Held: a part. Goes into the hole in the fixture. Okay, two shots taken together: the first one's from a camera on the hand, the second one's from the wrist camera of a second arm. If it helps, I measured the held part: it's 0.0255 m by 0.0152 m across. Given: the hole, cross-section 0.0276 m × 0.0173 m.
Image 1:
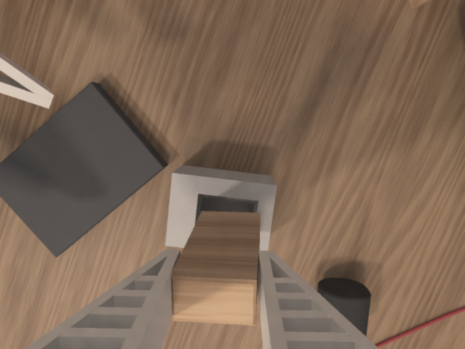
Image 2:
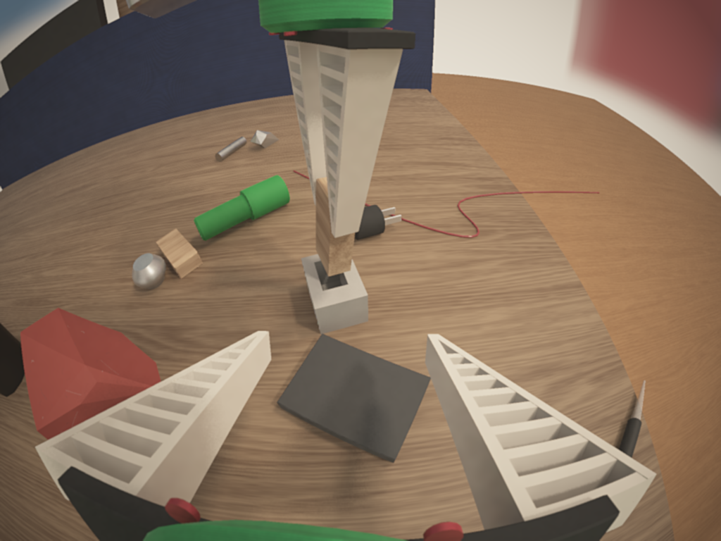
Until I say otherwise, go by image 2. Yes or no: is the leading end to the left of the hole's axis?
No
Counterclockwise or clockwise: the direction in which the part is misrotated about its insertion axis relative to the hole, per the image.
counterclockwise
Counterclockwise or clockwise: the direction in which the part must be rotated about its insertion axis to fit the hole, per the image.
clockwise
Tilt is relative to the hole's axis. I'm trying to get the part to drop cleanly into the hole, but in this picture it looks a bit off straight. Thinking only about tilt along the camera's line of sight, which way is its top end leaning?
Toward the camera
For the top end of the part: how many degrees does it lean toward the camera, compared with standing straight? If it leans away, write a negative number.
+2°
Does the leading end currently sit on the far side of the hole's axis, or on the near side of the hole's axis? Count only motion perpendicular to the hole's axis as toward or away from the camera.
Far side
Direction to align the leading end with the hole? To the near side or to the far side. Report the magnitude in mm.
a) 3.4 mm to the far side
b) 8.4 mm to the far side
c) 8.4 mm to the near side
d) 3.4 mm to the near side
d
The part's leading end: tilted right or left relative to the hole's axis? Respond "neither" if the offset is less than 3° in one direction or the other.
Left
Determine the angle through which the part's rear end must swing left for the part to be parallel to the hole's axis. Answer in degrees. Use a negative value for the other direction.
+7
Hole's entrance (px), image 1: x=225, y=215
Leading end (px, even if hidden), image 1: x=231, y=227
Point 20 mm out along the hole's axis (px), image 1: x=224, y=227
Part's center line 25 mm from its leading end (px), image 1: x=225, y=252
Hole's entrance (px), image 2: x=330, y=273
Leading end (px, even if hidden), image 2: x=332, y=260
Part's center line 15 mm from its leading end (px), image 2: x=333, y=244
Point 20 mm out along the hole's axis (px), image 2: x=327, y=251
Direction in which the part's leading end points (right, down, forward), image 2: [-0.09, 0.66, 0.74]
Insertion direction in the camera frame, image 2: [0.03, 0.68, 0.73]
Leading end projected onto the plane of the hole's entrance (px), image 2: x=333, y=268
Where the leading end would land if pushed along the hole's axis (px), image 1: x=231, y=222
